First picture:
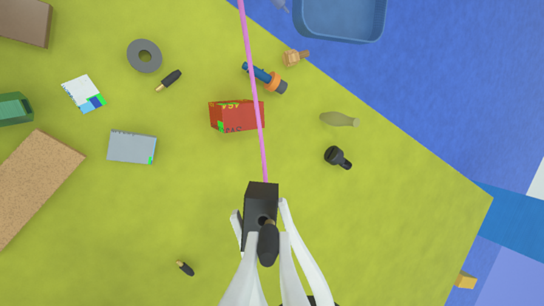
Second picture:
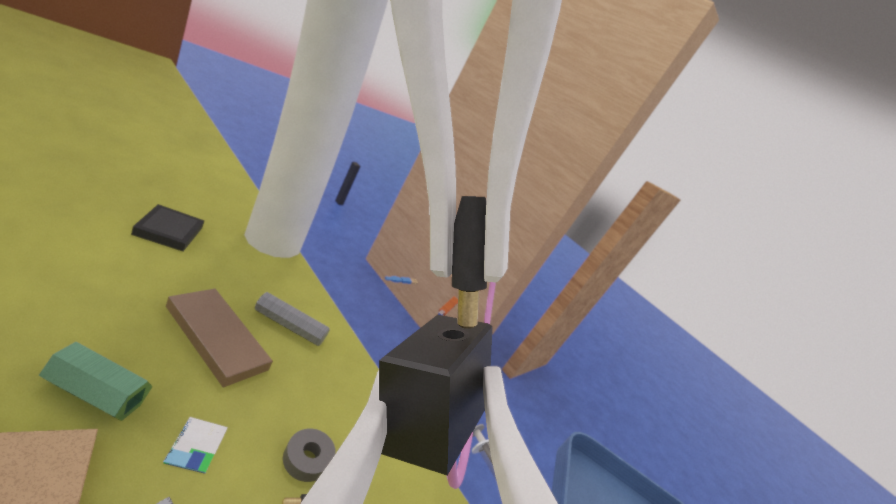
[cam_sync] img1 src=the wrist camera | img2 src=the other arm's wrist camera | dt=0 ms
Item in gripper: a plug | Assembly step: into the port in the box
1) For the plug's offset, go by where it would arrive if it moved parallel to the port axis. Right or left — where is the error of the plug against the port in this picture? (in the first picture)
Right

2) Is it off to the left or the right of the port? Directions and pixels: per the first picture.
right

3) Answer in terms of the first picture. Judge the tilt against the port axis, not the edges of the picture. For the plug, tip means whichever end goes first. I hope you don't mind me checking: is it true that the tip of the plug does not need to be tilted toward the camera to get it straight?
No

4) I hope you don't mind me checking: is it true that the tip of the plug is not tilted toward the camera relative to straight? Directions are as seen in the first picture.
Yes
